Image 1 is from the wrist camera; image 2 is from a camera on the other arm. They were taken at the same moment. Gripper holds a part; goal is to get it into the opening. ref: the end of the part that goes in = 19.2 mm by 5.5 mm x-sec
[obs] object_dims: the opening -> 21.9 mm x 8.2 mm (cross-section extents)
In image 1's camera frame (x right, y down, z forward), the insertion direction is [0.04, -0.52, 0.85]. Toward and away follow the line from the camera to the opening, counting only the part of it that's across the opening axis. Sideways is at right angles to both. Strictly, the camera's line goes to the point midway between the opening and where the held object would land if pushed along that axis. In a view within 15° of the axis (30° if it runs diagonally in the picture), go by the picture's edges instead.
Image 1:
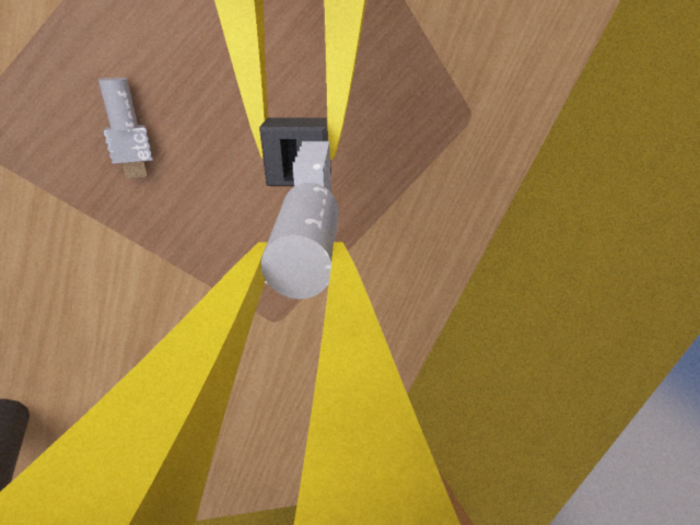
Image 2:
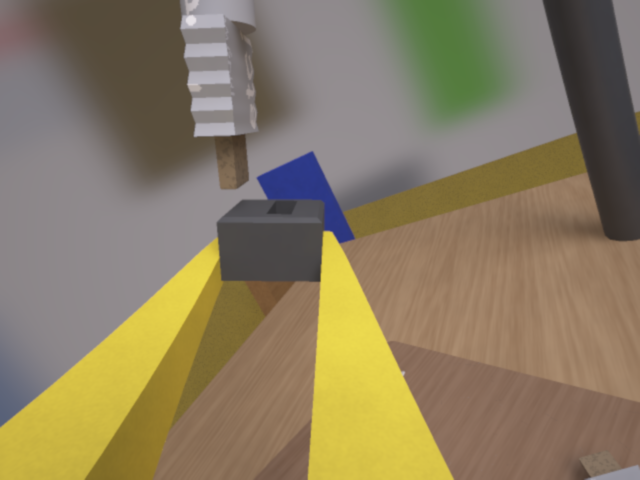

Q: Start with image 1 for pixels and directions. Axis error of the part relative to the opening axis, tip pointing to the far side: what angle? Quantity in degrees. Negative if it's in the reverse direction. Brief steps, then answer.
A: If it were straight, the part would be seen about 20° from end-on
It's seen about 20° from end-on
Its tail end leans 20 - 20 = 0°
So: 0

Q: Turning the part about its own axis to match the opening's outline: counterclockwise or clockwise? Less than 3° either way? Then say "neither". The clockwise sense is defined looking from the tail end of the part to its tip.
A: neither

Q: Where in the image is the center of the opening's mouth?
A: [289, 160]

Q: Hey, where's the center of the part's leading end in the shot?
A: [320, 169]

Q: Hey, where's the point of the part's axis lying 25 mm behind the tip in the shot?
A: [316, 187]

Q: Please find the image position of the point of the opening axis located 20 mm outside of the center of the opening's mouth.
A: [282, 174]

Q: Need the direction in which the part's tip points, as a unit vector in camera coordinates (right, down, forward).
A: [0.01, -0.52, 0.85]

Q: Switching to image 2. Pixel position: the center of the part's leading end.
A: [235, 184]

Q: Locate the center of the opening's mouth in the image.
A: [283, 206]

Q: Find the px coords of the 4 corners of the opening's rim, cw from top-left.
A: [275, 200], [297, 200], [291, 214], [266, 214]

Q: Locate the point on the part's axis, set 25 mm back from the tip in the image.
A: [228, 109]

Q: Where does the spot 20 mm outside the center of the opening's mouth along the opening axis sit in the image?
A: [281, 148]

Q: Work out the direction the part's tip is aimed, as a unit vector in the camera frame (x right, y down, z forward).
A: [0.03, 0.96, 0.29]

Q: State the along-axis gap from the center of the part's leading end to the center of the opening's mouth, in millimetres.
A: 7.3 mm

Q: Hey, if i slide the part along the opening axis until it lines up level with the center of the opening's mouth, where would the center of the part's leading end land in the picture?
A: [237, 205]

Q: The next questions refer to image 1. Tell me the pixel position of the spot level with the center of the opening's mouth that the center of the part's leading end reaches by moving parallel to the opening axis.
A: [322, 164]
